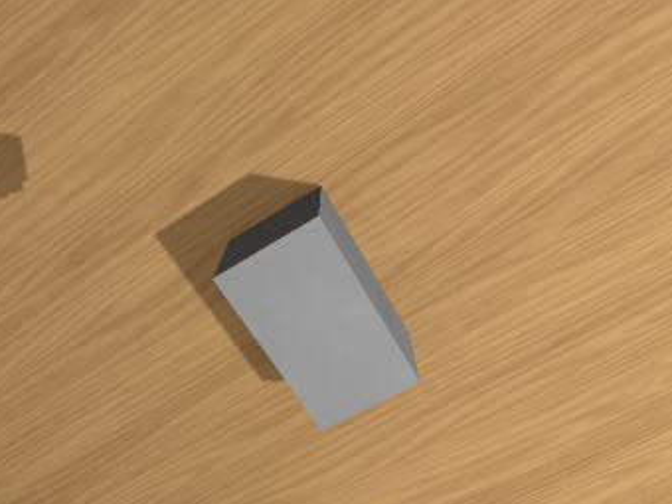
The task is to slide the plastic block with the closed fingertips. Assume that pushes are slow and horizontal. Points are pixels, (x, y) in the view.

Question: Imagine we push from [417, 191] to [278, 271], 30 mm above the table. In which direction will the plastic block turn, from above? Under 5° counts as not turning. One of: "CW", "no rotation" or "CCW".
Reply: CCW
